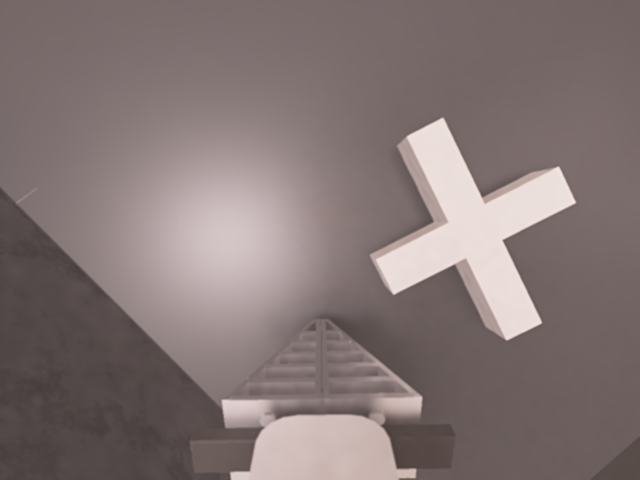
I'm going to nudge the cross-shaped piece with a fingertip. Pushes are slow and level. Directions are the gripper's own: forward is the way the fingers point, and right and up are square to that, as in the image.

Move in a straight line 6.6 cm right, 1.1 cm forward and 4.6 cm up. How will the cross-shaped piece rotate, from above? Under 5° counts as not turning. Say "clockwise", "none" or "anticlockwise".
none
